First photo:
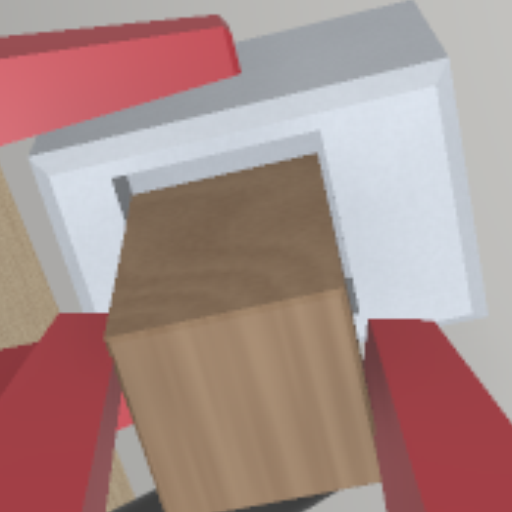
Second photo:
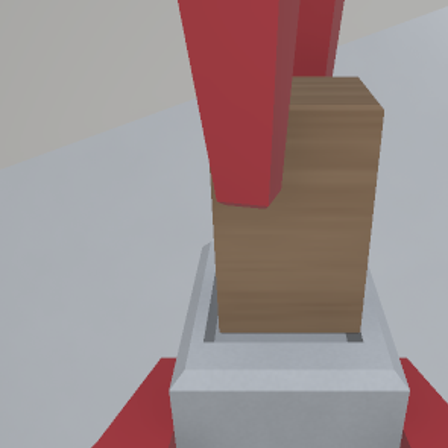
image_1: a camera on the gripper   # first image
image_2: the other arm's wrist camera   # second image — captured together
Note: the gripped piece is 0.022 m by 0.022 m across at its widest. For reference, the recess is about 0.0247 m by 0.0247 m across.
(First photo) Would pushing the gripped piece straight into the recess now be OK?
Yes. It's lined up and straight, so push it straight in.
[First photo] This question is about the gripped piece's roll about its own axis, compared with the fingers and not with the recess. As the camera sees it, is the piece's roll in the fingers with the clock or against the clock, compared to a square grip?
against the clock
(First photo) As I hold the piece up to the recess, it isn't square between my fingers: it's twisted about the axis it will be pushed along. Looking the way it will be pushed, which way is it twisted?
Counterclockwise
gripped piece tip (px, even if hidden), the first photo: (245, 255)
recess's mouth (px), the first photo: (239, 247)
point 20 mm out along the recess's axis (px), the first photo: (241, 332)
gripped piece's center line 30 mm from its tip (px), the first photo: (249, 393)
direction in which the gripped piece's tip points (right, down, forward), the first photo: [0.02, -0.48, 0.88]
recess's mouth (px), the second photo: (281, 302)
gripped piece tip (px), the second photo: (287, 300)
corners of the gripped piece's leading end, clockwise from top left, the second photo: (230, 272), (341, 272), (356, 333), (222, 333)
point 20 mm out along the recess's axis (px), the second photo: (283, 188)
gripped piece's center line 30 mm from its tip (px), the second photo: (291, 117)
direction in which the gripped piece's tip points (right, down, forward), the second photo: [0.00, 0.83, 0.56]
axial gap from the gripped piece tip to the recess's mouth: 0.2 mm
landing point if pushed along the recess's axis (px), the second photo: (287, 301)
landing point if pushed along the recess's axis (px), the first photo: (245, 254)
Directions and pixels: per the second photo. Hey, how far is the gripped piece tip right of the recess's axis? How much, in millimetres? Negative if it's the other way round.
+1.0
